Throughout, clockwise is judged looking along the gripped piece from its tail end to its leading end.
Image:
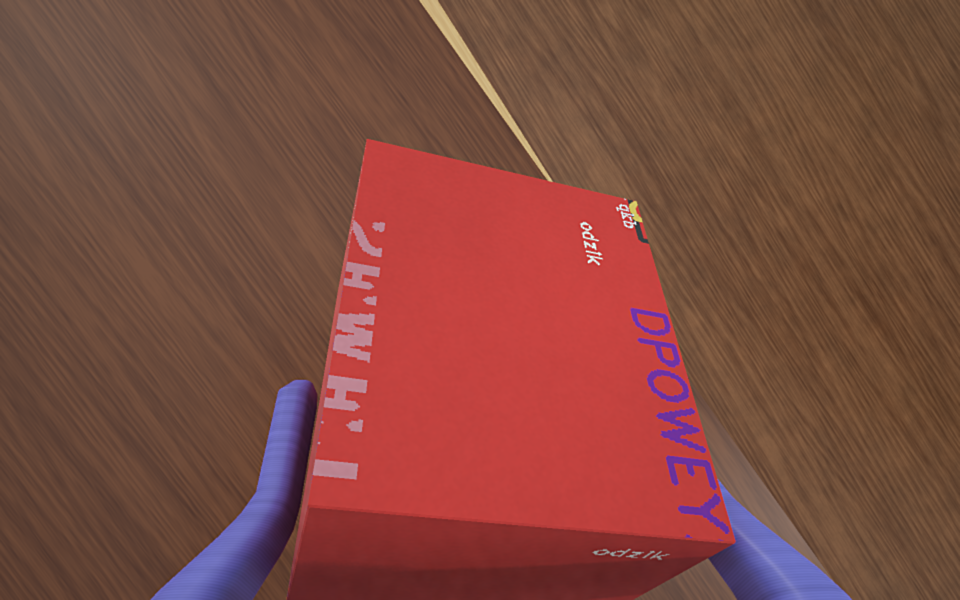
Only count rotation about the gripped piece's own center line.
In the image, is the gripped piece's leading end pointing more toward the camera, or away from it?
Away
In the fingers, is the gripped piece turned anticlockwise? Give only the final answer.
No
